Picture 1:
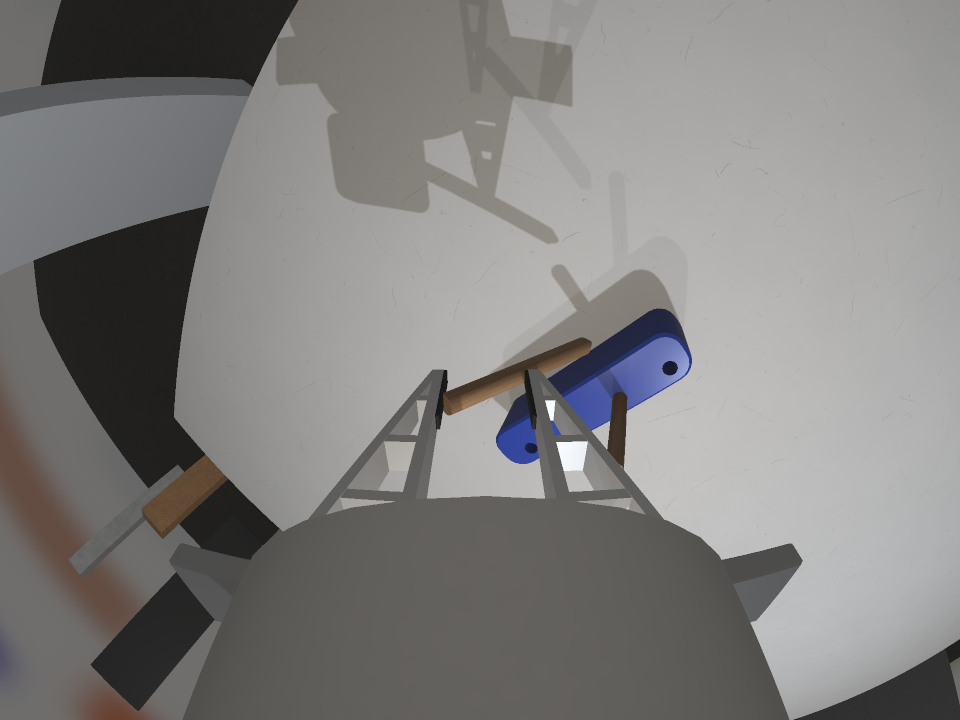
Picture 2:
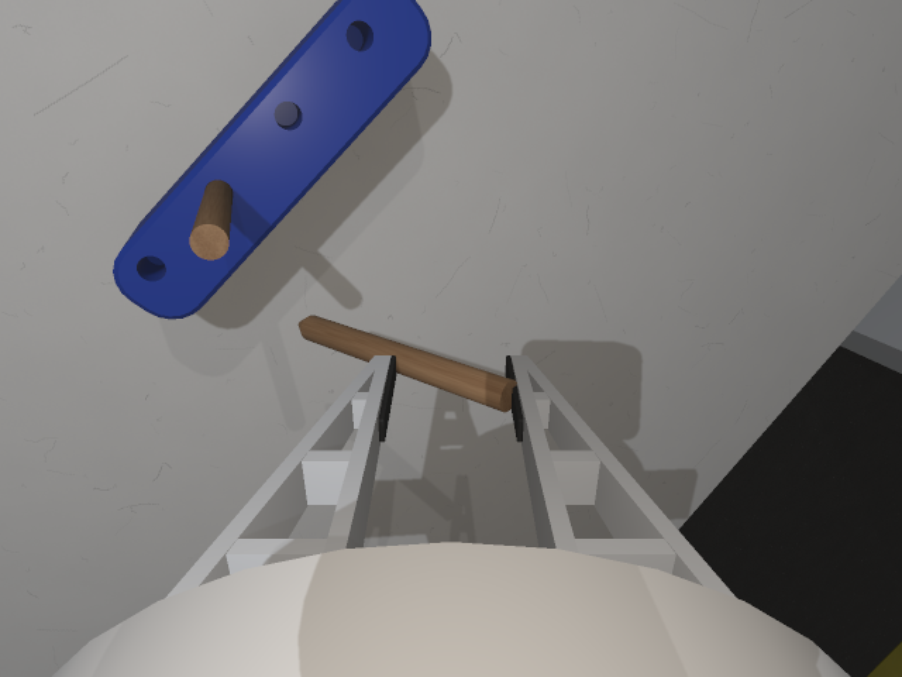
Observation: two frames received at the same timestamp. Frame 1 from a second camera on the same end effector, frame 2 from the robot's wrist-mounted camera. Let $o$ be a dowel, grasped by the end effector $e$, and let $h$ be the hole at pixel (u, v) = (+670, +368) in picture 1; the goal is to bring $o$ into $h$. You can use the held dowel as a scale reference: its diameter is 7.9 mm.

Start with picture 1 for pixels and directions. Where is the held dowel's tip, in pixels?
(590,343)
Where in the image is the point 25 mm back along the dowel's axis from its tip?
(551,359)
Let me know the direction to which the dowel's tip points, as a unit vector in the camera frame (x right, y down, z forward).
[0.79, -0.29, 0.54]
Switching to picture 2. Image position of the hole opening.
(151,268)
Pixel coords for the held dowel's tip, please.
(301,324)
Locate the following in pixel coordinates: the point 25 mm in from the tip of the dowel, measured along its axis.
(357,343)
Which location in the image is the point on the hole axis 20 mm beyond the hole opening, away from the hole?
(141,289)
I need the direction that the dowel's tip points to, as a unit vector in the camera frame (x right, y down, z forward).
[-0.79, -0.24, 0.57]
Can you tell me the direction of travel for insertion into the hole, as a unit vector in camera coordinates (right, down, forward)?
[-0.31, -0.40, 0.86]
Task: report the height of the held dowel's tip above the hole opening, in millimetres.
20
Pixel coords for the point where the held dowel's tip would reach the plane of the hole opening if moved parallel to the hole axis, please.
(296,302)
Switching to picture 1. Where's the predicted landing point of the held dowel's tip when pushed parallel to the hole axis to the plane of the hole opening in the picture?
(593,327)
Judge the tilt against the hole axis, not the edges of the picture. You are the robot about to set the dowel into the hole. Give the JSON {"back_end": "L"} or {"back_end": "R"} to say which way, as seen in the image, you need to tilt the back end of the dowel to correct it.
{"back_end": "R"}
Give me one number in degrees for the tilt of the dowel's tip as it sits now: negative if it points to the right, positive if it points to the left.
-34°
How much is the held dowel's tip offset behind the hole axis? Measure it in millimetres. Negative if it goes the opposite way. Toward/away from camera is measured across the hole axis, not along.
-23
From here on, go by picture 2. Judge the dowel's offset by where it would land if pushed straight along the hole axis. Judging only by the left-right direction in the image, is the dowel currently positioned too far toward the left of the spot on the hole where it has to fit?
No
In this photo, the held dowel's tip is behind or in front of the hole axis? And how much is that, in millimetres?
7 mm behind
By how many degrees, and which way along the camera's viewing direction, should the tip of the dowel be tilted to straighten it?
10° toward the camera
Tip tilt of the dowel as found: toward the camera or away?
As found, the tip is tilted 10° away from the camera.
